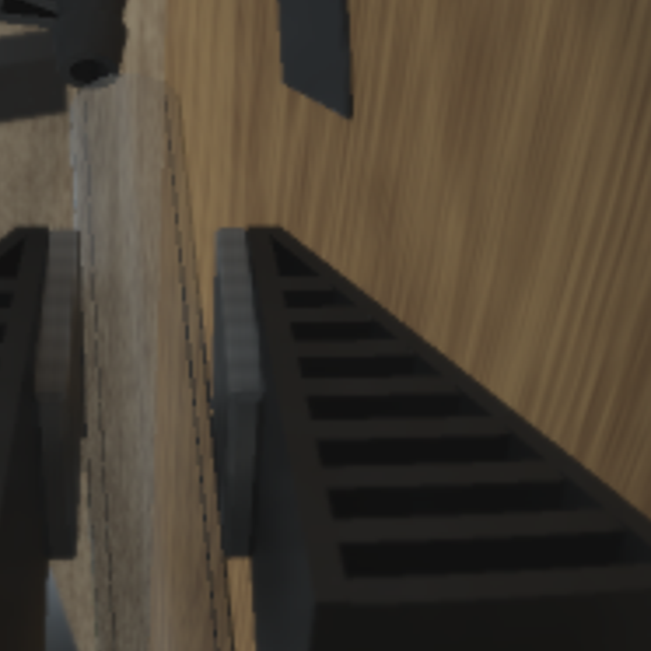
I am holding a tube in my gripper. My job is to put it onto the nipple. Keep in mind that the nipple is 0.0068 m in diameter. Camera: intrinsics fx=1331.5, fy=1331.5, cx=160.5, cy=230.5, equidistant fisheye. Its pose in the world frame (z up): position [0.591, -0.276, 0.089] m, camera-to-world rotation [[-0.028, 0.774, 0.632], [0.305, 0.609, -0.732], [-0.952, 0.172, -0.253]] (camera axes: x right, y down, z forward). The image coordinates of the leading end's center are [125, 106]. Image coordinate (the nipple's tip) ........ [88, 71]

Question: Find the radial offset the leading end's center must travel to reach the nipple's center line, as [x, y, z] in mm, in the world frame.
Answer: [-0.1, -0.9, 3.1]

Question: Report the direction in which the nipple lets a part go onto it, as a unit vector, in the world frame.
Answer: [-0.34, -0.90, -0.27]

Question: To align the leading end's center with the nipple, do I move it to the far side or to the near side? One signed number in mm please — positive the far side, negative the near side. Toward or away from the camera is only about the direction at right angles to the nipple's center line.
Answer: -0.1

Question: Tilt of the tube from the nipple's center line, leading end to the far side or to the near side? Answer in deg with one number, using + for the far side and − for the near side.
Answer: 2

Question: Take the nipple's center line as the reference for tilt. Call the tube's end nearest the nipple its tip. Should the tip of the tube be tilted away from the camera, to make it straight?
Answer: No

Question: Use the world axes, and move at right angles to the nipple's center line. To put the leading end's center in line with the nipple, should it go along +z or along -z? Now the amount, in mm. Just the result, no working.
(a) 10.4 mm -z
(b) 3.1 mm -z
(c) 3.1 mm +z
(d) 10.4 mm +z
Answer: c
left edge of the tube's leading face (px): [70, 108]
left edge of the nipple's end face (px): [58, 71]
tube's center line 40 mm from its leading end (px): [158, 554]
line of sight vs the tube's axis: 52°
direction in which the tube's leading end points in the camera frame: [-0.07, -0.84, 0.54]
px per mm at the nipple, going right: 11.5

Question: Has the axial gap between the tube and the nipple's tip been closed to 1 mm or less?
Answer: no
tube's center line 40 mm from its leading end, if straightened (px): [123, 561]
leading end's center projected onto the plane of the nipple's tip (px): [126, 72]
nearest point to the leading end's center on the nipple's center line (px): [87, 105]
